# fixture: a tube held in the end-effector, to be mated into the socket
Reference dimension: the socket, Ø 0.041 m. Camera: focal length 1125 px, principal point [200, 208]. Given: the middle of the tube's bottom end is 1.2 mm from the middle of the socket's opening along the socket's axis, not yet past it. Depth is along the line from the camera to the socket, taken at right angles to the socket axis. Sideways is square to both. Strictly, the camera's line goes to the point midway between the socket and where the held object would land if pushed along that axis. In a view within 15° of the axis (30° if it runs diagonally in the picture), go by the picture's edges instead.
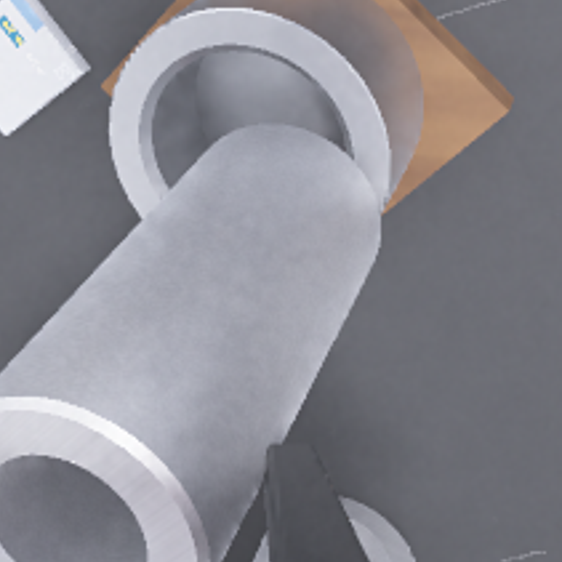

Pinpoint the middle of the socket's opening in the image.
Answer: [242, 153]
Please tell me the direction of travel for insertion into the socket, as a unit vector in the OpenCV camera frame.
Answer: [0.37, -0.43, 0.82]
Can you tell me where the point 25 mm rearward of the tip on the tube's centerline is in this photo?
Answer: [239, 278]
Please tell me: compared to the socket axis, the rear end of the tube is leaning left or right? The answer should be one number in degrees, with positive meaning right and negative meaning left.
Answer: 0
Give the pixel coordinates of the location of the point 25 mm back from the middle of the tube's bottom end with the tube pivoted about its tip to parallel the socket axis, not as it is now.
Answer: [239, 278]
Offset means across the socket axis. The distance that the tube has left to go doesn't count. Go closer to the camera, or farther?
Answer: Closer.
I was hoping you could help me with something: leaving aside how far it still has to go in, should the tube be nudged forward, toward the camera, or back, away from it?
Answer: forward
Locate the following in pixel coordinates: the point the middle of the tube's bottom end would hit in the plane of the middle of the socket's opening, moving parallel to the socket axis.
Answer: [284, 214]
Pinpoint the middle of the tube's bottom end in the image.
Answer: [282, 217]
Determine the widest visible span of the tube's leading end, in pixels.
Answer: 201
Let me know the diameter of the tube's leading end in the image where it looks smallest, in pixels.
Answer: 169
